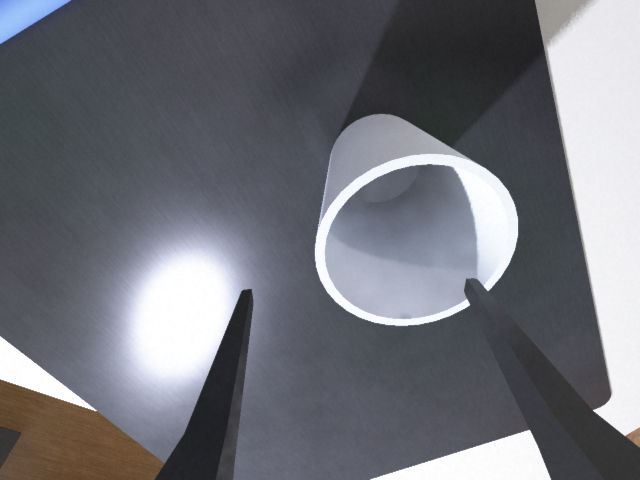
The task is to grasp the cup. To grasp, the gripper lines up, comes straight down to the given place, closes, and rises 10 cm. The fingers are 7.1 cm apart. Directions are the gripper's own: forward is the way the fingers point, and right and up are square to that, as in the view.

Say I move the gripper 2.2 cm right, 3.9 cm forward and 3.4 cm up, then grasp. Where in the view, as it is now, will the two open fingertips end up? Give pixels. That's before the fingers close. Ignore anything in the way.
(312, 153) and (502, 145)

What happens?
It slips out as the fingers close.

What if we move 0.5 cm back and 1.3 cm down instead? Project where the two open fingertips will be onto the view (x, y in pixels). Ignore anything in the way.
(255, 335) and (464, 324)

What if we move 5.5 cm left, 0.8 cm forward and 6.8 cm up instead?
(10, 82) and (286, 72)

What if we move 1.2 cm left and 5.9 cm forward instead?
(236, 213) and (394, 205)

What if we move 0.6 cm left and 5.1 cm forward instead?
(250, 220) and (412, 213)

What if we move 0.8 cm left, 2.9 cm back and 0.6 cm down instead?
(216, 378) and (468, 365)

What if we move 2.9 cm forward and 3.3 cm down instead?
(267, 312) and (430, 304)

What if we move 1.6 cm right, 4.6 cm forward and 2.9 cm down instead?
(302, 279) and (454, 272)

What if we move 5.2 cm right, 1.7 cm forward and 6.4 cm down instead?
(389, 375) and (545, 367)
